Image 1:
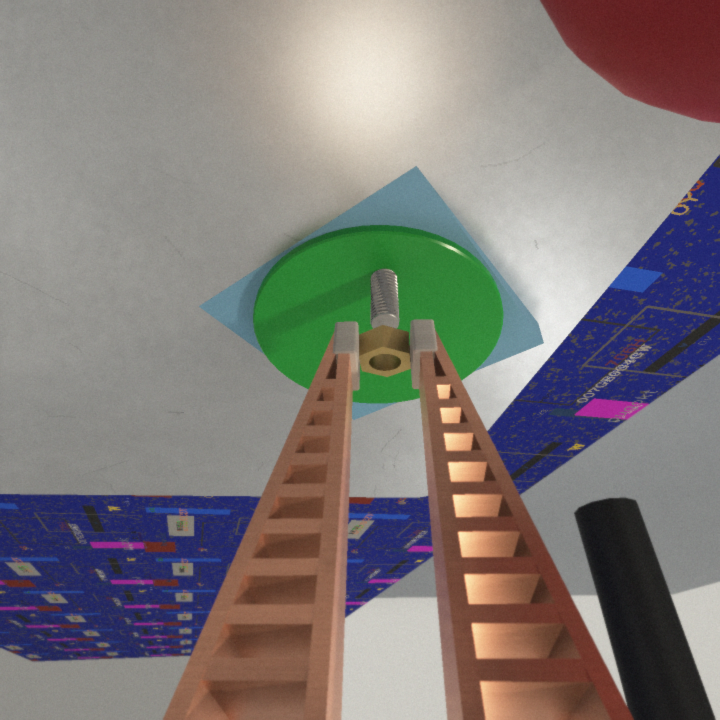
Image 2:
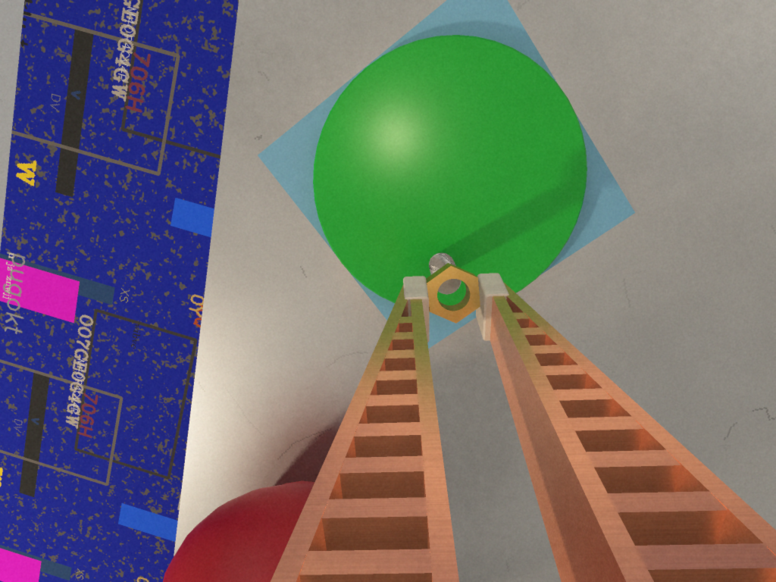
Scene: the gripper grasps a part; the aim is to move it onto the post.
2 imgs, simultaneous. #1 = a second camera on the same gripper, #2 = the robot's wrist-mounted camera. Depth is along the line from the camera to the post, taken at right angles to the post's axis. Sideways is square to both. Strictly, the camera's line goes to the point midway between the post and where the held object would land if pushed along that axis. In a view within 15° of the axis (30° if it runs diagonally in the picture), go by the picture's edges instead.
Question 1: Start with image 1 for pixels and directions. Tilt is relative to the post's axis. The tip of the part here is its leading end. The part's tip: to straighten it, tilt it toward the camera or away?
Away, by 7°.

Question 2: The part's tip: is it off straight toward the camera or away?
Toward, by 7°.

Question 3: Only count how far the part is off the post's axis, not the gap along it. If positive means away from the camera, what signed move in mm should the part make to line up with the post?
+0.7 mm

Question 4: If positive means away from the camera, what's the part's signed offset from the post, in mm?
-0.7 mm

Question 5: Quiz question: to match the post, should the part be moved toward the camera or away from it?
Away from it
